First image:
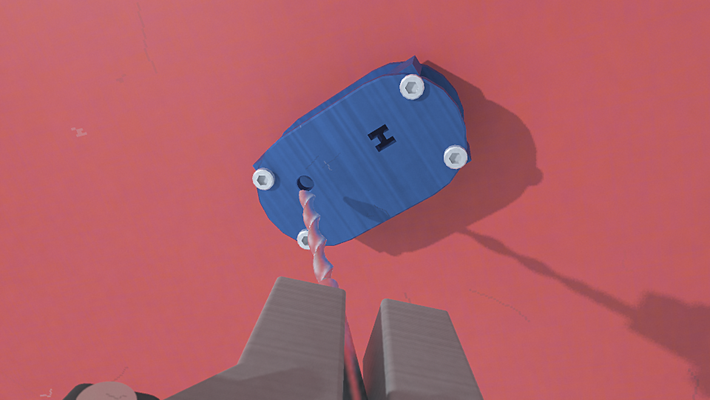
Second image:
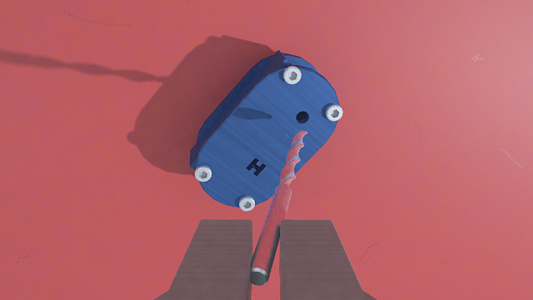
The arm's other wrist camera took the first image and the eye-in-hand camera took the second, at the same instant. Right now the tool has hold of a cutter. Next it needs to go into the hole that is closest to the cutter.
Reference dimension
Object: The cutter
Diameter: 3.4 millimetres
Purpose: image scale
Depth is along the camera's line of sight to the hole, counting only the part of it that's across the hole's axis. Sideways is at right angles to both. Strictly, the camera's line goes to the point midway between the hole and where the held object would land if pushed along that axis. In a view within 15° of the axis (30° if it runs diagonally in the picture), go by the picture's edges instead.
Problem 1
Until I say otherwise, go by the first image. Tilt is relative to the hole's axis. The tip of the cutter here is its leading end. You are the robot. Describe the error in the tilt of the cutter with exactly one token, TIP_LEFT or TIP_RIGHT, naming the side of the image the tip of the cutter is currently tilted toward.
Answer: TIP_LEFT
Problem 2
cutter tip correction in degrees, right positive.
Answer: 18
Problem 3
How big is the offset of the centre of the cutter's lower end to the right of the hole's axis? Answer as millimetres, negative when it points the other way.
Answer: +1
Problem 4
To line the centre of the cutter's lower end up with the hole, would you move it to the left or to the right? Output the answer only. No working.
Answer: Left
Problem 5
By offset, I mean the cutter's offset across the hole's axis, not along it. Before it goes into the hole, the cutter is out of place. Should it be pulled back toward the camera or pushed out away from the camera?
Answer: Pushed out
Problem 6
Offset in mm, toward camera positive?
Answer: 2 mm
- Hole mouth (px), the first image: (305, 184)
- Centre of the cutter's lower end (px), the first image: (306, 194)
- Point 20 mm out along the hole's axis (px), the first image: (281, 222)
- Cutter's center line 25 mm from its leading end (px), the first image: (321, 260)
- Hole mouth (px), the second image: (302, 117)
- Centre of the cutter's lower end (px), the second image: (301, 131)
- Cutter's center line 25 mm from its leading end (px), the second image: (288, 173)
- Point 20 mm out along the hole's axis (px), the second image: (320, 146)
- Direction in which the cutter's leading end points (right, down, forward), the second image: [0.18, -0.41, 0.89]
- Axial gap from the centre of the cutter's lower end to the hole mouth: 7 mm
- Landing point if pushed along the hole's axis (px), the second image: (296, 121)
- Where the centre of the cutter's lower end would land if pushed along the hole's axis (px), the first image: (314, 181)
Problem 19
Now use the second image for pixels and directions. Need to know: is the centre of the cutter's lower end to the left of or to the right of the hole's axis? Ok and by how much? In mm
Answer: 2 mm left
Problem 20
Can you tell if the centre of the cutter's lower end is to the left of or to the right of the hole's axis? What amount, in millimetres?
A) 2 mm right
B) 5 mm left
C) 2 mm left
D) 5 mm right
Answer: C
